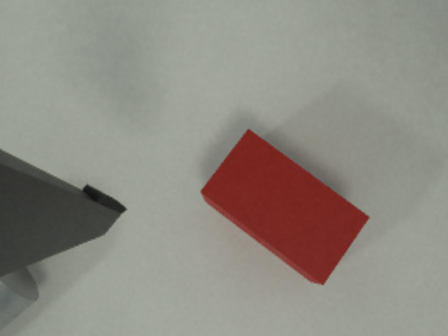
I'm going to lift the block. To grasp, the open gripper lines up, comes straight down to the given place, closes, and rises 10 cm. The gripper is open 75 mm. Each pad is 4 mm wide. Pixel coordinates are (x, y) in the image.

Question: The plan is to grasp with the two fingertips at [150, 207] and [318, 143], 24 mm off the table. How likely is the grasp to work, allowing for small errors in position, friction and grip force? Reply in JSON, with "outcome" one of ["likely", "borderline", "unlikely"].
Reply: {"outcome": "borderline"}
